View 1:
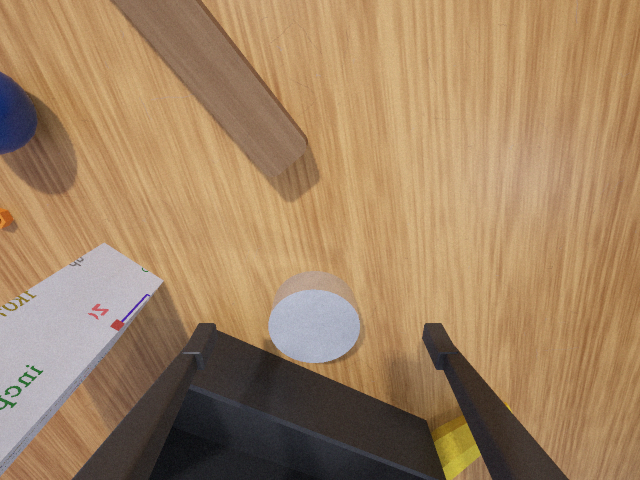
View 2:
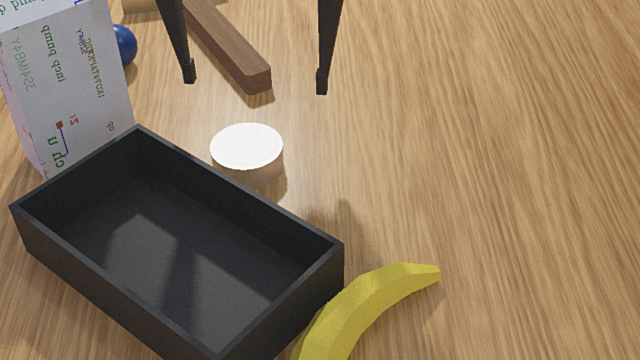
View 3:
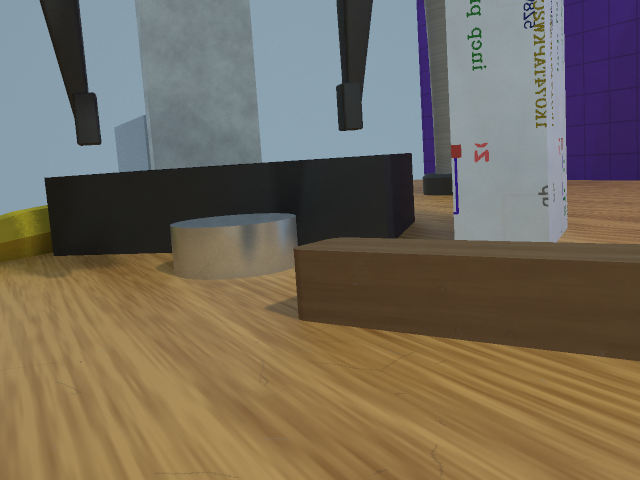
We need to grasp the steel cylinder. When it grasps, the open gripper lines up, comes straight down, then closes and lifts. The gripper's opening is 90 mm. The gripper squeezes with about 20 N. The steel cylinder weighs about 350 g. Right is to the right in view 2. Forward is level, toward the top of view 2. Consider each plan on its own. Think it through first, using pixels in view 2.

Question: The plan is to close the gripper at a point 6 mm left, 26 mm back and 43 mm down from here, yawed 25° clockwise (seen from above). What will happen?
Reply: Open fingertips: (203, 133) and (299, 176)
Their height above the table: 11 mm
Way in: clear.
The fingers overlap it by 10 mm from their tips.
Width at the pads: 52 mm
Once gripped, the pads press on it head-on.
Weight: about 350 g
Center of mass: (247, 155), 2 mm horizontally from the middle of where it's gripped
The pads can hold that.
Answer: It's held firmly, and lifts cleanly.

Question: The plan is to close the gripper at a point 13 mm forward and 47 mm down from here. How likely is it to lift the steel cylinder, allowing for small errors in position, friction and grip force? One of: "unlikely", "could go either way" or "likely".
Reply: Open fingertips: (204, 120) and (317, 130)
Their height above the table: 7 mm
Way in: clear.
Between the pads: nothing. They close 11 mm to the side of it.
Answer: unlikely

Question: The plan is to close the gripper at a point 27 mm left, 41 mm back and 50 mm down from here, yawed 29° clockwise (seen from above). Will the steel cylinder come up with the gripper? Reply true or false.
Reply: Open fingertips: (177, 151) and (267, 200)
Their height above the table: 4 mm
Way in: clear.
The fingers overlap it by 16 mm from their tips.
They only catch its edge, so the first finger pushes it aside.
Answer: false

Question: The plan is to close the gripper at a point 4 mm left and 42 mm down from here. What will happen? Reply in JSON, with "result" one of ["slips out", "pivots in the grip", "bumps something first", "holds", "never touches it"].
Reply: Open fingertips: (197, 126) and (312, 136)
Their height above the table: 12 mm
Way in: clear.
The fingers overlap it by 9 mm from their tips.
They meet a corner or a slope.
That's too steep for friction to hold.
Answer: {"result": "slips out"}
